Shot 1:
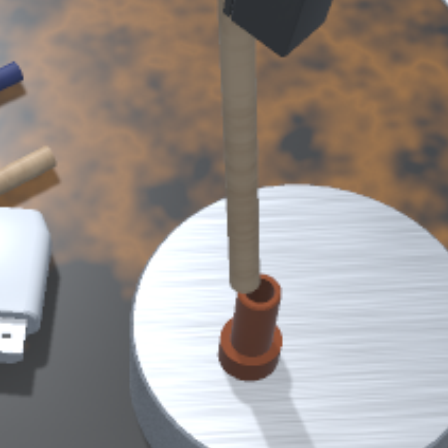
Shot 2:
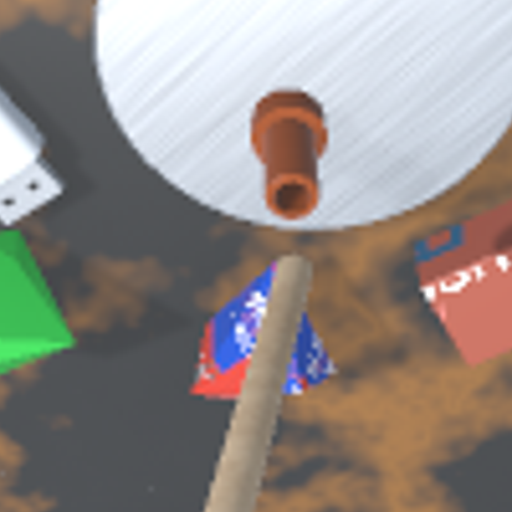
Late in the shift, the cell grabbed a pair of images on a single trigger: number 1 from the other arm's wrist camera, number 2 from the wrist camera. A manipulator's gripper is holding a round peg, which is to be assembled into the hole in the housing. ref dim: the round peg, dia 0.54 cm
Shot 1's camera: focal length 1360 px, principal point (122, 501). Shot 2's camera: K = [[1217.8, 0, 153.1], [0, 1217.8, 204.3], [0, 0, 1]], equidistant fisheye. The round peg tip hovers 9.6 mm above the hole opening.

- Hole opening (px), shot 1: (259, 290)
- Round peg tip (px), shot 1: (244, 282)
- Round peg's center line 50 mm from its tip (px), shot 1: (237, 49)
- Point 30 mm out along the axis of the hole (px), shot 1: (277, 188)
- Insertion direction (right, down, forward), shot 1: [-0.01, 0.43, 0.90]
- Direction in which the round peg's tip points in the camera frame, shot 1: [0.10, 0.56, 0.82]
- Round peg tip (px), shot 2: (294, 270)
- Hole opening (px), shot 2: (292, 198)
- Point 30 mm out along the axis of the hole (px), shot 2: (298, 327)
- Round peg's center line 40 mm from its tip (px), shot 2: (244, 454)
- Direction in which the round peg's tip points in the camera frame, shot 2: [0.24, -0.51, 0.82]
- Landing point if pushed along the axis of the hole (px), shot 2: (292, 231)
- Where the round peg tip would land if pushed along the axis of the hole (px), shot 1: (240, 312)
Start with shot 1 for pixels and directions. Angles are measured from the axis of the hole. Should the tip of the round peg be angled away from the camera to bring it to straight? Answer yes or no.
yes
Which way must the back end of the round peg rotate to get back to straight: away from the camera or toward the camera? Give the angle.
Toward the camera, 8°
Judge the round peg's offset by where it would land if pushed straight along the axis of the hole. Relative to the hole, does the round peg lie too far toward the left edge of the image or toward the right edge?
It lies too far toward the left edge.
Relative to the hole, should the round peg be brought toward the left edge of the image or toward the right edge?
It should be brought toward the right edge.
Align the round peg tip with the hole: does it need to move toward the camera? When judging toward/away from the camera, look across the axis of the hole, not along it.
No
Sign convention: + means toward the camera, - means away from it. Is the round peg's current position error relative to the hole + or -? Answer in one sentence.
The error is +.
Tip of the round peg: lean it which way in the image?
Left
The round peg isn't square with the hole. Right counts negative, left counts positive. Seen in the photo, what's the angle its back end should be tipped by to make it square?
-7°
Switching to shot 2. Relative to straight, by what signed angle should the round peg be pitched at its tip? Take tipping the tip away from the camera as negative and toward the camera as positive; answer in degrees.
+3°
